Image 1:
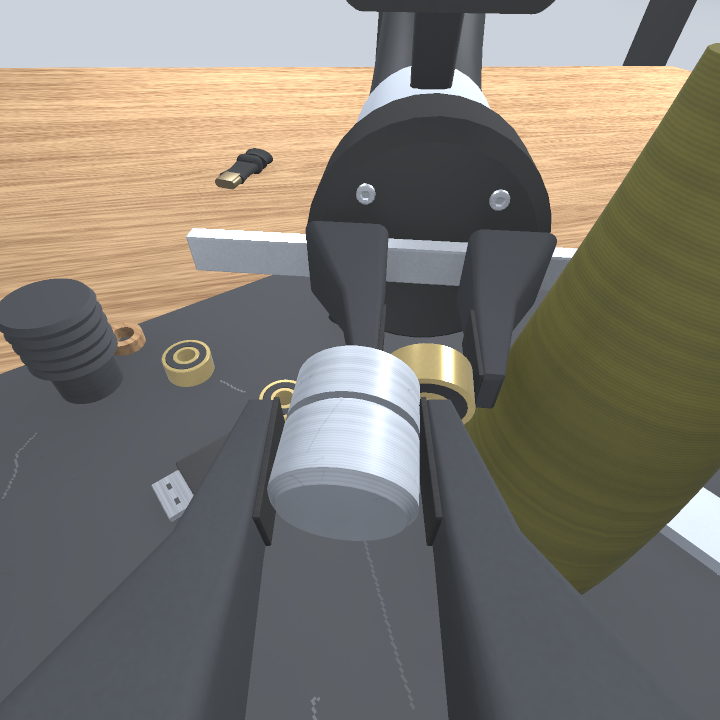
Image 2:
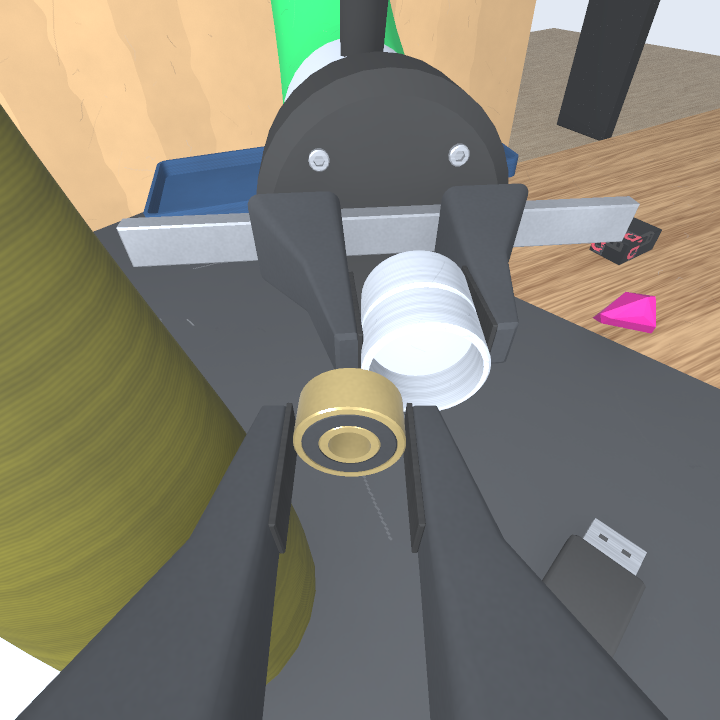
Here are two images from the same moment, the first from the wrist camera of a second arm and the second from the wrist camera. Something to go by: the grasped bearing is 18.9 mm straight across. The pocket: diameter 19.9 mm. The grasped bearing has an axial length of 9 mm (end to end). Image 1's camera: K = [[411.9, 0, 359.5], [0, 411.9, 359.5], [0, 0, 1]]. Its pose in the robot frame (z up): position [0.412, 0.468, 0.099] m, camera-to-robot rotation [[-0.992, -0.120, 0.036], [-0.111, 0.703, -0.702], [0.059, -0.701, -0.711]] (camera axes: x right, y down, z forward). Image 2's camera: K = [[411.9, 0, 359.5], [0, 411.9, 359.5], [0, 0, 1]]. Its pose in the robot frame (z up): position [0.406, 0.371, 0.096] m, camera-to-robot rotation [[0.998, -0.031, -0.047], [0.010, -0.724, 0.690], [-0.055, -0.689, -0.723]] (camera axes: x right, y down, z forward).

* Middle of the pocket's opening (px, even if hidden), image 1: [358, 387]
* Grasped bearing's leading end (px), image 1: [425, 408]
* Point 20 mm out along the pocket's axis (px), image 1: [368, 316]
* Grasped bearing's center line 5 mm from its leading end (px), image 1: [425, 387]
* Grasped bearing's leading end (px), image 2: [350, 405]
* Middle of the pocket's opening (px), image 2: [425, 373]
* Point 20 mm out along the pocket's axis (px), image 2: [441, 477]
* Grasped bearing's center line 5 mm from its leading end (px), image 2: [350, 427]
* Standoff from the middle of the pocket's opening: 1.6 mm
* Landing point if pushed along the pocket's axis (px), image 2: [351, 398]
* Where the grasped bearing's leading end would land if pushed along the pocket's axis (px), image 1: [425, 415]
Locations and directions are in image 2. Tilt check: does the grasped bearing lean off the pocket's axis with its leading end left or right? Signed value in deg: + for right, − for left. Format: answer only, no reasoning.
0
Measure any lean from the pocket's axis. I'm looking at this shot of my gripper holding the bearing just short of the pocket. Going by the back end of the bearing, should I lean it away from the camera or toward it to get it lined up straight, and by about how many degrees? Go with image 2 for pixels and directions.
Away from the camera, 3°
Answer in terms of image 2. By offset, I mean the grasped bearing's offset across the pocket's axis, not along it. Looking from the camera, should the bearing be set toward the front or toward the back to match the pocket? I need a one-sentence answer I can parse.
It should be set toward the front.
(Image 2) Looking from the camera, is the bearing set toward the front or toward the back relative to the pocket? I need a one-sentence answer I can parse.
It is set toward the back.
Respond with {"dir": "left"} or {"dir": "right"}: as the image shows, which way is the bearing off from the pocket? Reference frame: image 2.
{"dir": "left"}
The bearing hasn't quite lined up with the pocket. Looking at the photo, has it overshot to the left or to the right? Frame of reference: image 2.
It has overshot to the left.
